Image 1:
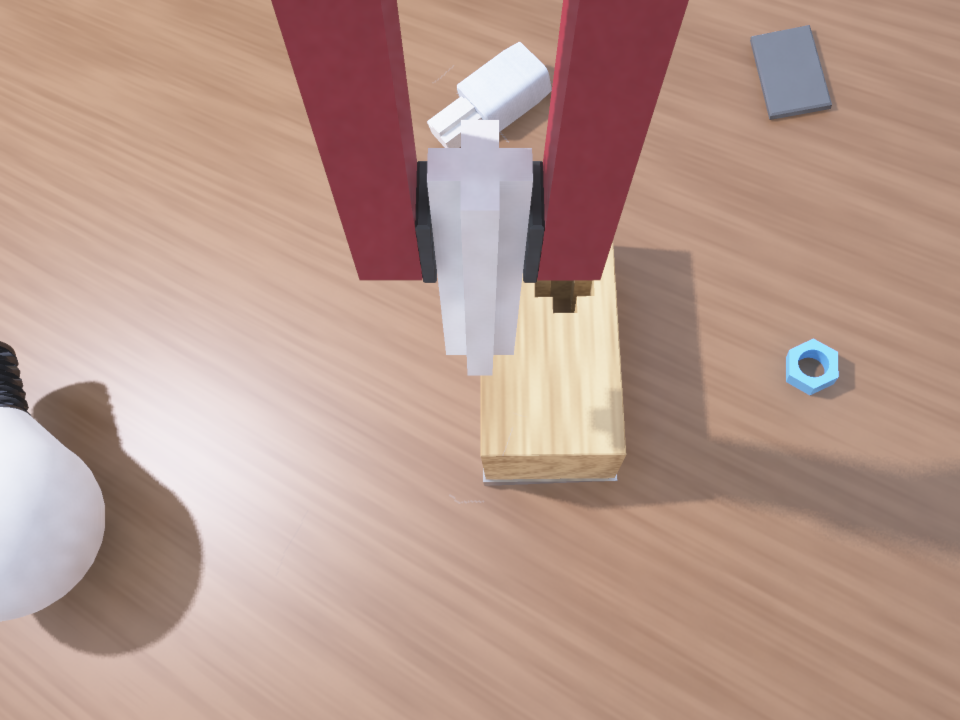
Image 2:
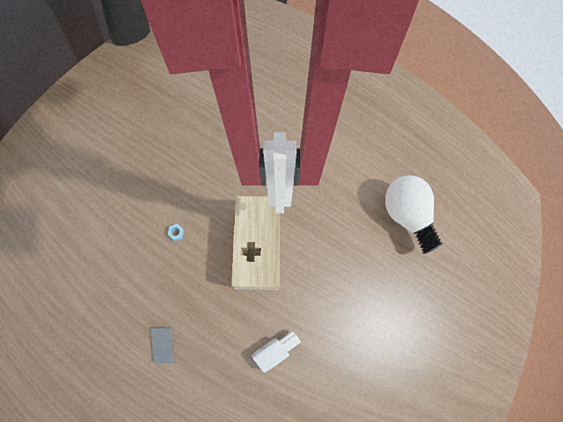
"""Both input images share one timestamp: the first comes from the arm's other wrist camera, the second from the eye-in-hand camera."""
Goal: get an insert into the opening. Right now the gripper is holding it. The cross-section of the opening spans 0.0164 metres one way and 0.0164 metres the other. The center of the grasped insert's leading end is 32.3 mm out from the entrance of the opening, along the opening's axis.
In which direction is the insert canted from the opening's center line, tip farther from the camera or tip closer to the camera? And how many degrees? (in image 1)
0°
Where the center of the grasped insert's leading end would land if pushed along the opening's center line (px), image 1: [486, 387]
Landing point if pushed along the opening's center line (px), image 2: [277, 217]
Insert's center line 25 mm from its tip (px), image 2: [279, 188]
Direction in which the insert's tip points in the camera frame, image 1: [0.00, 0.34, 0.94]
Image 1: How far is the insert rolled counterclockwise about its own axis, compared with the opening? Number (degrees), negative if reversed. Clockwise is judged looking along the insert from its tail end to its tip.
0
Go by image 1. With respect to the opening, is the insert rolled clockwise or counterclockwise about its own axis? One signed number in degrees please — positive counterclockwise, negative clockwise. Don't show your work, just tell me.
0
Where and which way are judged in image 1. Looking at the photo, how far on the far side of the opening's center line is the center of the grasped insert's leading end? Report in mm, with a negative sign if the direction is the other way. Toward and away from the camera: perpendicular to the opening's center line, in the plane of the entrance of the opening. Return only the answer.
-29.4
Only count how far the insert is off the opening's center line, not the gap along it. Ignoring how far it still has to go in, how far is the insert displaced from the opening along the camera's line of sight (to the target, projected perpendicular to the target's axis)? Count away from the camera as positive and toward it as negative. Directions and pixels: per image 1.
-29.4 mm
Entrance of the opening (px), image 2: [250, 251]
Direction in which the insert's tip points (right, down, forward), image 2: [0.00, 0.34, 0.94]
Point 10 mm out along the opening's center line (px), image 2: [249, 249]
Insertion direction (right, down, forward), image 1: [0.05, 0.34, 0.94]
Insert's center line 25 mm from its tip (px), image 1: [479, 298]
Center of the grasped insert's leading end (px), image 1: [479, 343]
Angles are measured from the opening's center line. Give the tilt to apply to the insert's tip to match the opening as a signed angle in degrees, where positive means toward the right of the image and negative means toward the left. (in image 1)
+3°
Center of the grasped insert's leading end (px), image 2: [279, 202]
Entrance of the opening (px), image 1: [564, 285]
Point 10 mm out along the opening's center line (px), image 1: [565, 269]
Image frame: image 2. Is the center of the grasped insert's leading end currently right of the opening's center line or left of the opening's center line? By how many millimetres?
22.5 mm right
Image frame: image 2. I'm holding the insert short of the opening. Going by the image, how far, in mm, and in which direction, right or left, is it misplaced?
22.5 mm, right
